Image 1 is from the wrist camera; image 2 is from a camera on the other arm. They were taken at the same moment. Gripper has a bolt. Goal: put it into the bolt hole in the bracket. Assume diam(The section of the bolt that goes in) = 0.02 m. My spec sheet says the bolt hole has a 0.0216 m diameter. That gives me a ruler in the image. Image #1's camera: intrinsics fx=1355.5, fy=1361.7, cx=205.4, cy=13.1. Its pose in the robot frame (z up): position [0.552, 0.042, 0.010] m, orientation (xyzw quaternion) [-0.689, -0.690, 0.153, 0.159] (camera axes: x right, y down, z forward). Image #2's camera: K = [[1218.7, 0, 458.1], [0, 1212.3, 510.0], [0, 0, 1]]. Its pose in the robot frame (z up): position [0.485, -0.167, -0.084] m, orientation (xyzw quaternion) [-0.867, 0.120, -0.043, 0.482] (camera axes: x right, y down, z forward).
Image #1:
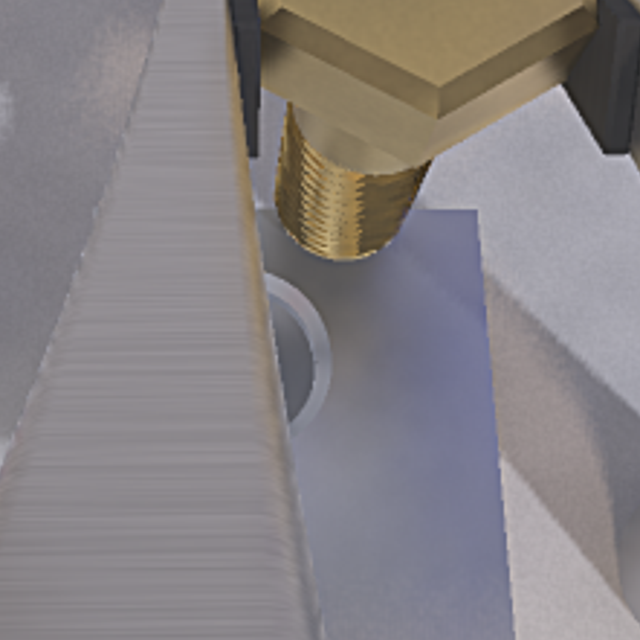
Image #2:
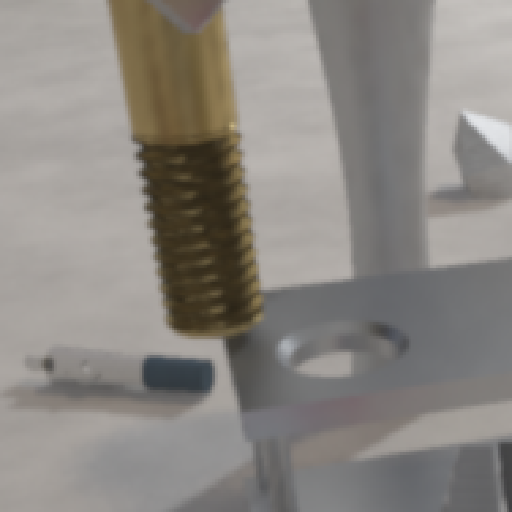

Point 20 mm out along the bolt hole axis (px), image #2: (333, 247)
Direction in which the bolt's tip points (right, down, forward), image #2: [0.04, 0.85, 0.53]
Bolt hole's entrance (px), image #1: (240, 358)

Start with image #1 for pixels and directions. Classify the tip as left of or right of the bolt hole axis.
Right

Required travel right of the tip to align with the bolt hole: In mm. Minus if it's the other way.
-8
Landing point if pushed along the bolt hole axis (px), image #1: (338, 202)
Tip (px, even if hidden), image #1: (340, 196)
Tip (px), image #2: (215, 320)
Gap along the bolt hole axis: 3 mm
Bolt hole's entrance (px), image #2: (342, 347)
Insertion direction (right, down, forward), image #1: [-0.01, 0.43, 0.90]
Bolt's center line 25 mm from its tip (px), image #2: (196, 196)
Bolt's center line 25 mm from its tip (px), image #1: (359, 135)
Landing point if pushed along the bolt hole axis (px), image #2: (218, 334)
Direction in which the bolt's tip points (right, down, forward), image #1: [-0.01, 0.43, 0.90]

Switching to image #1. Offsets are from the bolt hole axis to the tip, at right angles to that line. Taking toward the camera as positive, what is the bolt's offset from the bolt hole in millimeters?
-26 mm

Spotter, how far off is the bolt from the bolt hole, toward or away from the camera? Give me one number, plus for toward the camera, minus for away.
-26 mm

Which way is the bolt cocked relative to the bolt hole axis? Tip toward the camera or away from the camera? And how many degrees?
0°
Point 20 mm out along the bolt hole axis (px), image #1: (245, 326)
